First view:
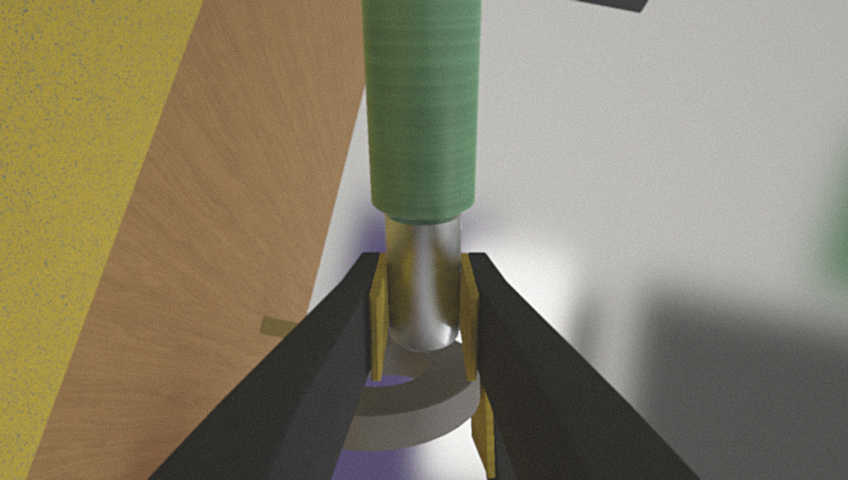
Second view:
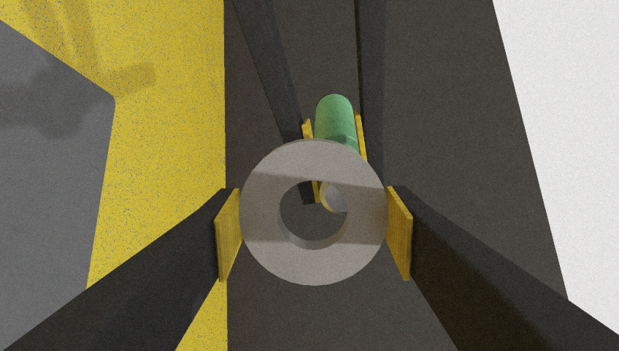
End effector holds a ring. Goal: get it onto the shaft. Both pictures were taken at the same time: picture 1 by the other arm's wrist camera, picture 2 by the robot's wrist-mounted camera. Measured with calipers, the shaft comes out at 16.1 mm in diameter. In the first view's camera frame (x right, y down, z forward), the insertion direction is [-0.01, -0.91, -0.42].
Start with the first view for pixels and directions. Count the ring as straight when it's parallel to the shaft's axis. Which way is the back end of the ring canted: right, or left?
It's canted right.
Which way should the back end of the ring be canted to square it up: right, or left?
It should be canted left.
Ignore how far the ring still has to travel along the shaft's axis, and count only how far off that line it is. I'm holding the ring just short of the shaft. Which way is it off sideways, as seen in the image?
Left.
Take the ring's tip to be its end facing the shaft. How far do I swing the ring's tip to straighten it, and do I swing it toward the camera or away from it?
13°, toward the camera
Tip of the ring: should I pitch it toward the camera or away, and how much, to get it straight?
Toward, 13°
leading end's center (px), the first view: (383, 365)
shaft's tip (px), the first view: (424, 336)
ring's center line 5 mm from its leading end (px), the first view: (384, 384)
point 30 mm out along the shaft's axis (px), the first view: (425, 435)
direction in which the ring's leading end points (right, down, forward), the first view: [-0.04, -0.98, -0.21]
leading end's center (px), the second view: (313, 208)
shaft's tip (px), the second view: (343, 196)
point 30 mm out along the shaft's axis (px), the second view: (348, 247)
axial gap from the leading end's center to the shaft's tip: 7 mm
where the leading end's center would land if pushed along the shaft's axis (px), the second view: (313, 198)
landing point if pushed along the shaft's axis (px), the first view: (381, 339)
